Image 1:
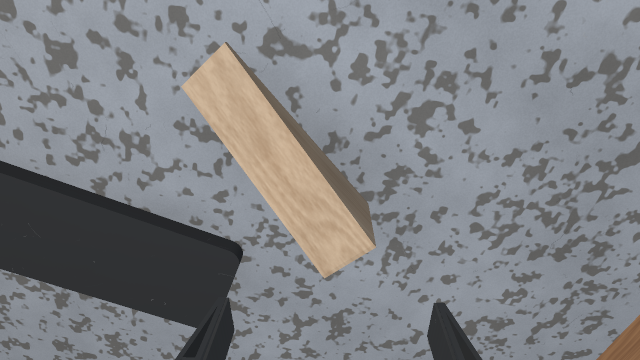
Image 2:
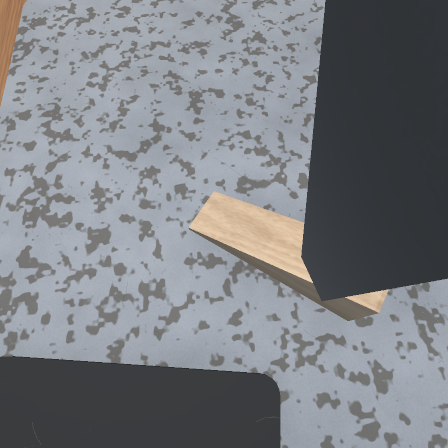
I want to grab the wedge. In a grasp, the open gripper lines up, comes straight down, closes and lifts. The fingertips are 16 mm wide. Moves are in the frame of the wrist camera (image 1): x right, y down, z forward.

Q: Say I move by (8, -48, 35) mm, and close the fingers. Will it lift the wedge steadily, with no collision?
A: No.

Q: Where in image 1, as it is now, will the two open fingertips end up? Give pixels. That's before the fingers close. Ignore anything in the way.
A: (269, 176) and (420, 178)

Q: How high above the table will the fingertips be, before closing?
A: 24 mm
